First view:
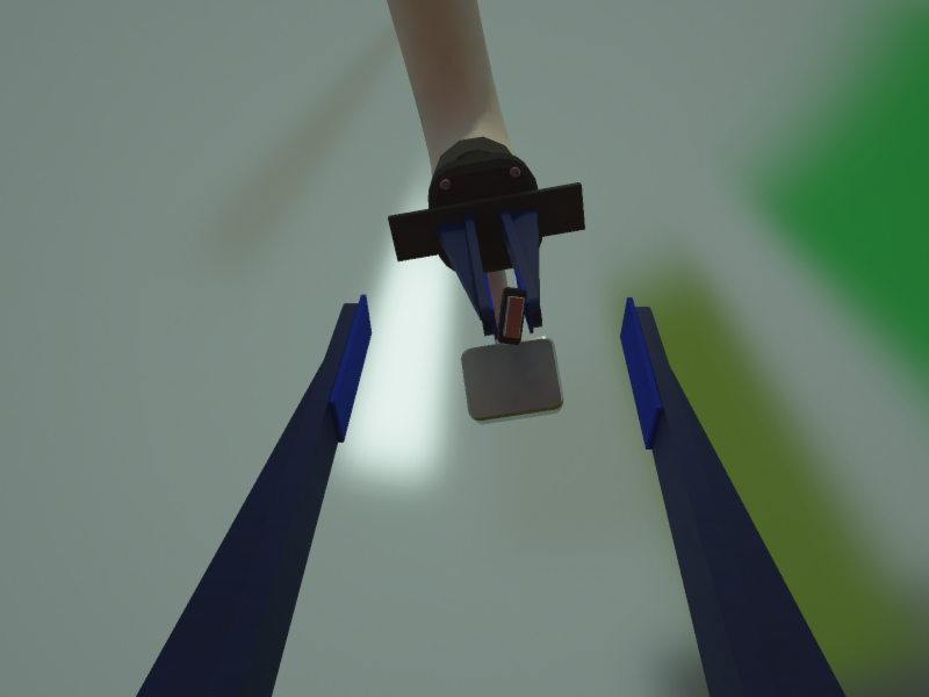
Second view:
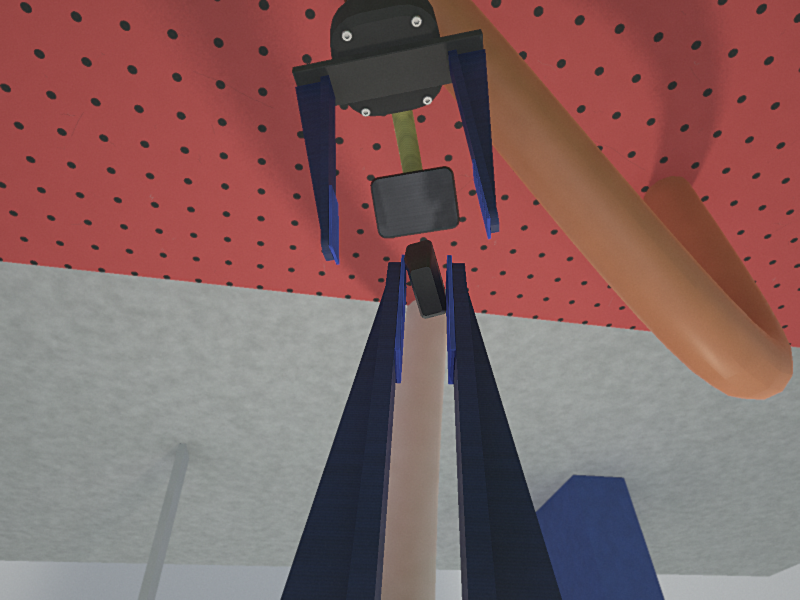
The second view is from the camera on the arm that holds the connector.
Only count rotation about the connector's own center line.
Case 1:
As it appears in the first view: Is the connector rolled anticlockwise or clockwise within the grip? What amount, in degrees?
Clockwise, 17°
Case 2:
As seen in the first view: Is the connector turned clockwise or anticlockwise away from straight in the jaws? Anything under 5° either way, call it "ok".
Clockwise
